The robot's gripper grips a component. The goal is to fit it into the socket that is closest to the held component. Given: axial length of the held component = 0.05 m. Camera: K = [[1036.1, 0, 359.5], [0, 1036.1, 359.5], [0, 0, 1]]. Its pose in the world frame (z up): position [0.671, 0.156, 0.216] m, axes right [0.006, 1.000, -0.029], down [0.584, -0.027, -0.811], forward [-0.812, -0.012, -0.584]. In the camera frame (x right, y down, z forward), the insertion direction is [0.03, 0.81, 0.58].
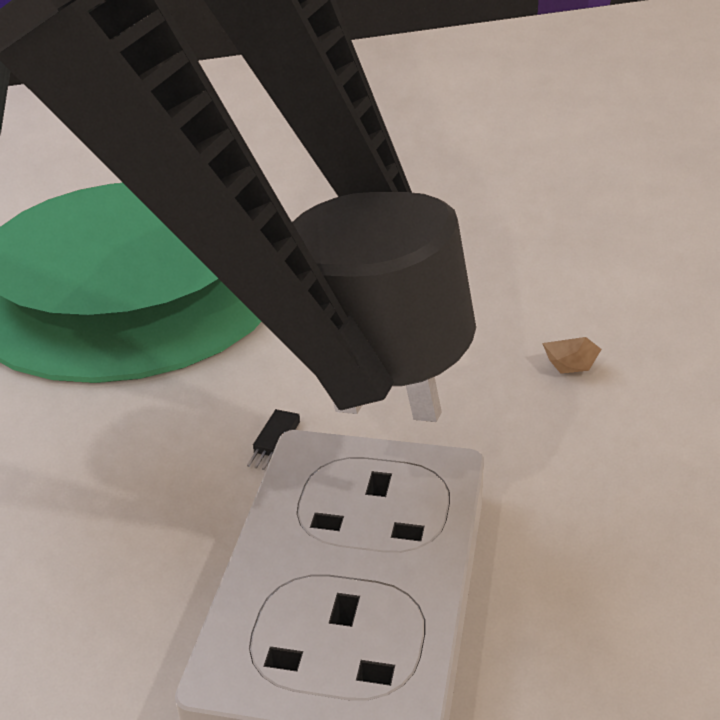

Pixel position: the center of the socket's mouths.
[373, 502]

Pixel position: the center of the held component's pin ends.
[401, 390]

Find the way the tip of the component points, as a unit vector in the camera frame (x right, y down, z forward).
[0.20, 0.80, 0.56]

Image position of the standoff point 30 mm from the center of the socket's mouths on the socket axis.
[371, 417]

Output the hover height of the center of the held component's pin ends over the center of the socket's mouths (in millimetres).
31.7

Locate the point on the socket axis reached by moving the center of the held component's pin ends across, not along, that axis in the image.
[371, 412]

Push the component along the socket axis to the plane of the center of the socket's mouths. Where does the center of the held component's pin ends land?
[401, 480]

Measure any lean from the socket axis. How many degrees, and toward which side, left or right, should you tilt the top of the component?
10 degrees, right

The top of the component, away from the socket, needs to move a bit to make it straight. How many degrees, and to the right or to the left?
10° to the right

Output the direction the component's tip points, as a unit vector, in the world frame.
[0.01, 0.17, -0.98]

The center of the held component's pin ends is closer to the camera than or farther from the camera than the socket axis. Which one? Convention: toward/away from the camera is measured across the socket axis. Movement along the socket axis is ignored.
Farther

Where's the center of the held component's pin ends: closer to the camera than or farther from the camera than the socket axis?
Farther

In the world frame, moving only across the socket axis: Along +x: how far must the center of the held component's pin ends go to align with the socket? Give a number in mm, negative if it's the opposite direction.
+8.6

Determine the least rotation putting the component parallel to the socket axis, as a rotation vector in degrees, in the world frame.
[-10, 1, 0]

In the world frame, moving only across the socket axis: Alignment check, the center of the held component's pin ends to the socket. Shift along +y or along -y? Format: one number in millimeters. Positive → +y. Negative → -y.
-8.1

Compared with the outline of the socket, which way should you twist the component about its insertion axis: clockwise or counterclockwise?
Twist it counterclockwise.

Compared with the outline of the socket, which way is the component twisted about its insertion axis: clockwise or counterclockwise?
It's twisted clockwise.

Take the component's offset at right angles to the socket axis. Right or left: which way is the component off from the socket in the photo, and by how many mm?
Right, 7.9 mm

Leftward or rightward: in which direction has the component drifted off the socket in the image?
Rightward
